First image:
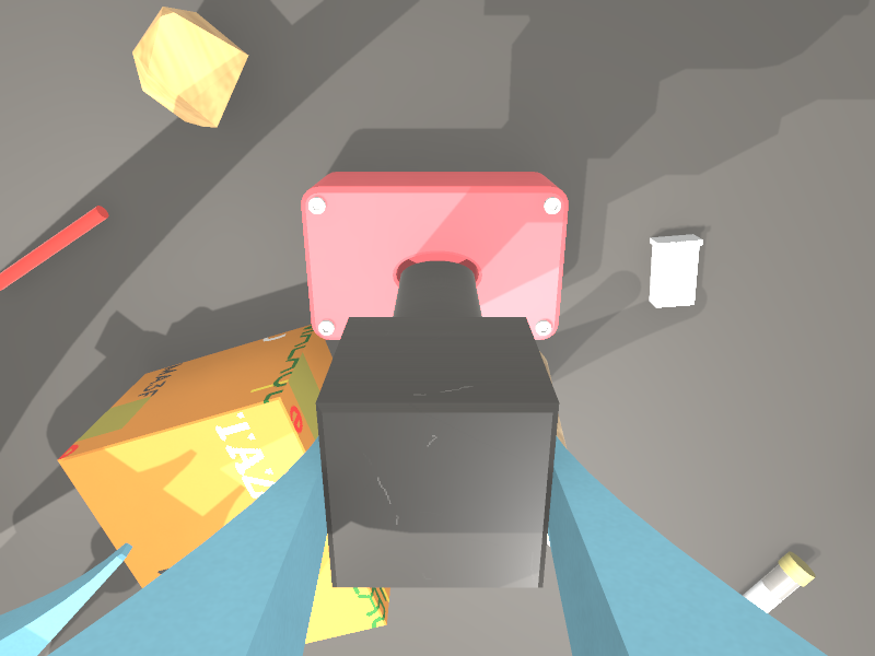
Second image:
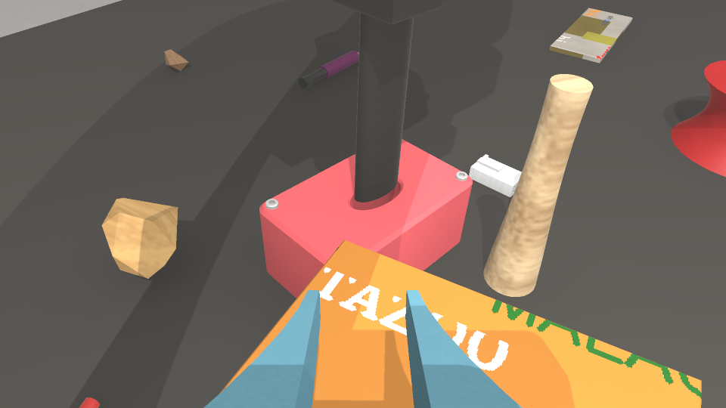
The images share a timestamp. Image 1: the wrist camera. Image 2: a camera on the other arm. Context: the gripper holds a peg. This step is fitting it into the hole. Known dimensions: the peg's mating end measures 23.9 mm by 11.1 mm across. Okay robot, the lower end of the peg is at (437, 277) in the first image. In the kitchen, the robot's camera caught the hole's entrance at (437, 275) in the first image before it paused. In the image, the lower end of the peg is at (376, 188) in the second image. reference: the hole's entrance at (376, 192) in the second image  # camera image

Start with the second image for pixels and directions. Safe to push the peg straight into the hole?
Yes. It's lined up and straight, so guide it straight in.
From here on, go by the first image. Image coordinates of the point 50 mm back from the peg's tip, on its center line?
(437, 337)
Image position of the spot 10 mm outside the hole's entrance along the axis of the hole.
(437, 284)
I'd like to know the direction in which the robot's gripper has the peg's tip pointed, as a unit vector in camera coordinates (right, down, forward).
[0.00, -0.38, 0.93]
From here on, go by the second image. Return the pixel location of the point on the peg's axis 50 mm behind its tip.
(383, 79)
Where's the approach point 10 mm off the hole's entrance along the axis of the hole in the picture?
(377, 173)
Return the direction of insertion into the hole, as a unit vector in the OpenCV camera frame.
[-0.04, 0.77, 0.64]
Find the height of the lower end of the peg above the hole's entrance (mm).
2.0 mm
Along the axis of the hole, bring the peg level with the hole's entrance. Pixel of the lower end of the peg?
(376, 192)
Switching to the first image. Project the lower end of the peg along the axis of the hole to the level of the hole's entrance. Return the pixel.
(437, 275)
